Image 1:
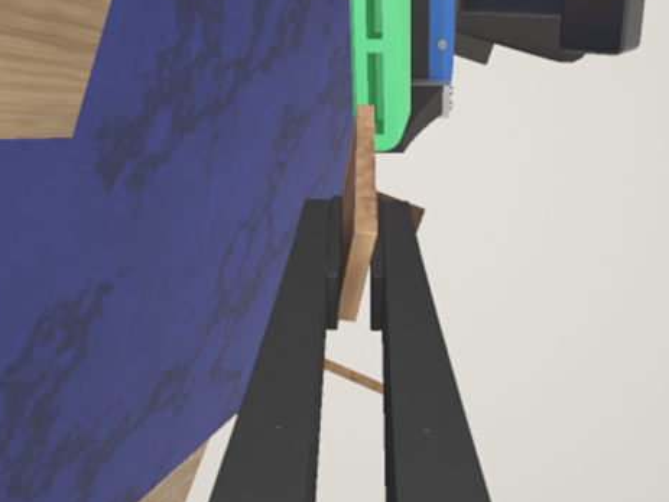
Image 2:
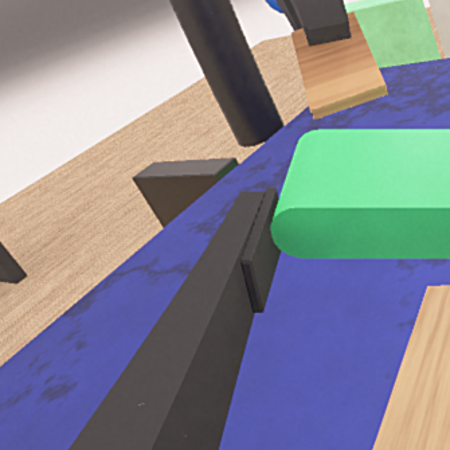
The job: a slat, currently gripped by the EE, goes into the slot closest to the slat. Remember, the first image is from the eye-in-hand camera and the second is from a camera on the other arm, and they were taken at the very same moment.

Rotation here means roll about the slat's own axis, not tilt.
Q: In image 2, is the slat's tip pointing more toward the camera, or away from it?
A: toward
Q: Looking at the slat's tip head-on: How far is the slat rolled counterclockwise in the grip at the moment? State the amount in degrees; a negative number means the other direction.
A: 8
